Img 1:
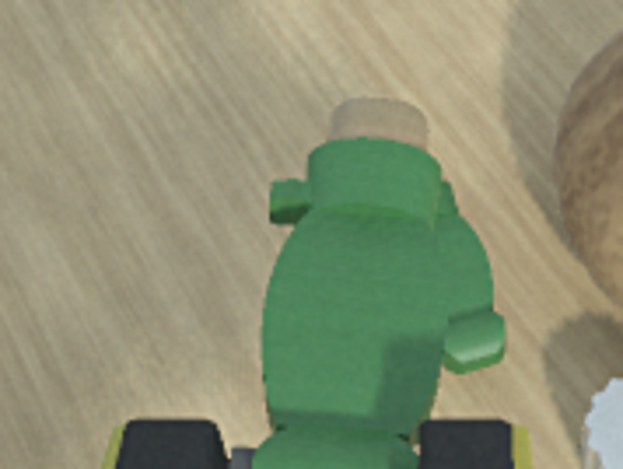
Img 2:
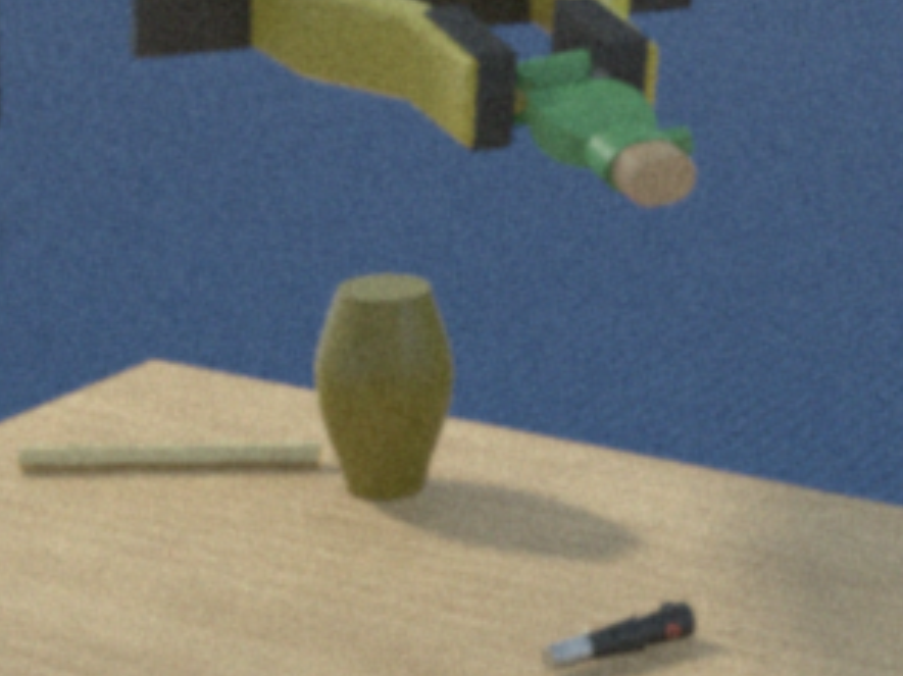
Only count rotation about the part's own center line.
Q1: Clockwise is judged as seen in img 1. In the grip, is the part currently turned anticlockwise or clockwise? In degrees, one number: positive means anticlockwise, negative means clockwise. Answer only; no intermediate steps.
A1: -5
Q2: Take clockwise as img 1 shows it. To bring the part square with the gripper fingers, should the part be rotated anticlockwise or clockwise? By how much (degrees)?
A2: 5° anticlockwise
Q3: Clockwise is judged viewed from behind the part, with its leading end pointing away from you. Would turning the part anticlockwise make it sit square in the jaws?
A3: yes
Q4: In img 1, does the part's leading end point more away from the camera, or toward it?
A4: away
